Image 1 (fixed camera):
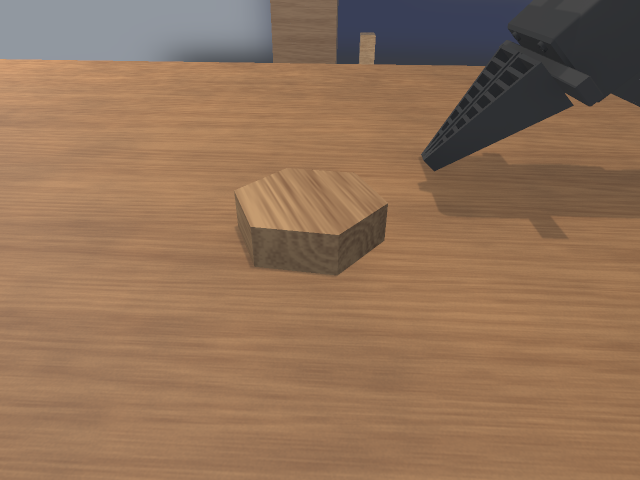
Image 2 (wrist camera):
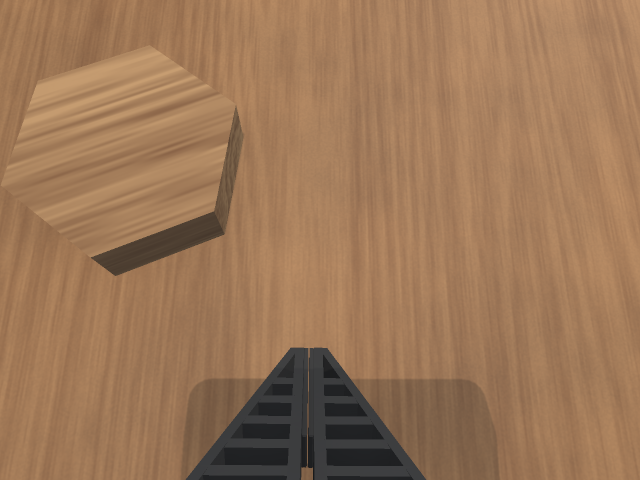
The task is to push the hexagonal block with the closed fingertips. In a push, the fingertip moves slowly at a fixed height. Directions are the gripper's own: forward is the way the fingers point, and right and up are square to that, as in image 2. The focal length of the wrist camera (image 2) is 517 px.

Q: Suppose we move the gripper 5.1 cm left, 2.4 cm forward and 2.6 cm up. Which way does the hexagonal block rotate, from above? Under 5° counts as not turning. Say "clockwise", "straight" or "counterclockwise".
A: clockwise

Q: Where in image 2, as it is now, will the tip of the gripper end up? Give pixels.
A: [126, 227]

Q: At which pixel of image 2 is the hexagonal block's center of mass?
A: [132, 159]
